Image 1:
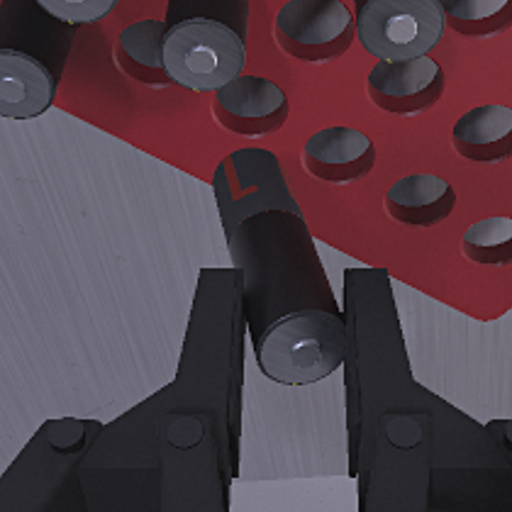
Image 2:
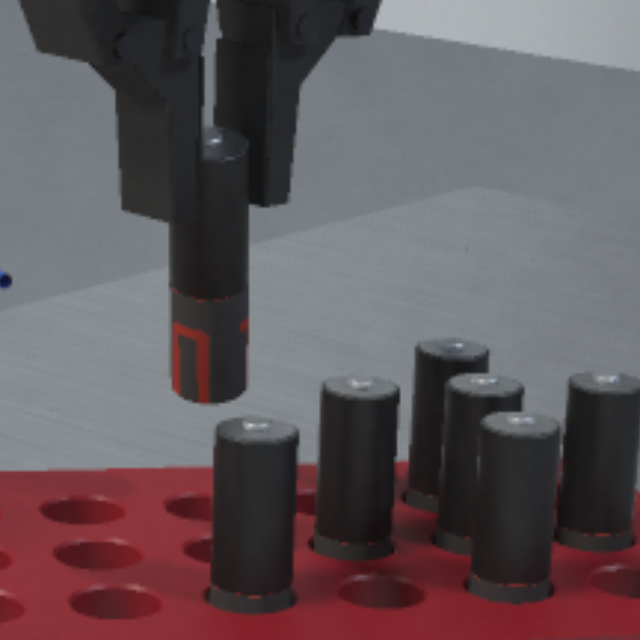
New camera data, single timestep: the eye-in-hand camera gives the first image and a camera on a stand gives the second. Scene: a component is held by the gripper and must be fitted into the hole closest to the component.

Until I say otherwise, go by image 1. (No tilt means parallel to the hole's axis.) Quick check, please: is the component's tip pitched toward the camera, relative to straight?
No

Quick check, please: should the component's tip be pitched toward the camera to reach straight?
Yes

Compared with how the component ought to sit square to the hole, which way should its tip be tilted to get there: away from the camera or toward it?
Toward it

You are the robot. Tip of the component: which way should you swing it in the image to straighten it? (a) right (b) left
a

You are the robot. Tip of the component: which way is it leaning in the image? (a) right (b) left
b
